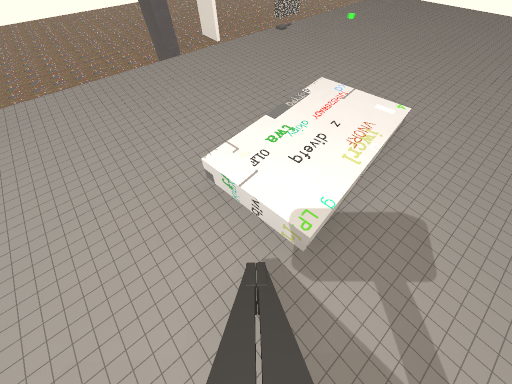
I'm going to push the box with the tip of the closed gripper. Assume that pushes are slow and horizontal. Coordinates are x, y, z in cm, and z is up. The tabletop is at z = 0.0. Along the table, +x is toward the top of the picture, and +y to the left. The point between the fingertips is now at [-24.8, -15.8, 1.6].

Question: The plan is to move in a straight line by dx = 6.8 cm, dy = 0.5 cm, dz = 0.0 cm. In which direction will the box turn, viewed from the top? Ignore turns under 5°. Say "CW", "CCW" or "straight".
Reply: CW

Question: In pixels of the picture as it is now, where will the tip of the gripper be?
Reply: [248, 178]
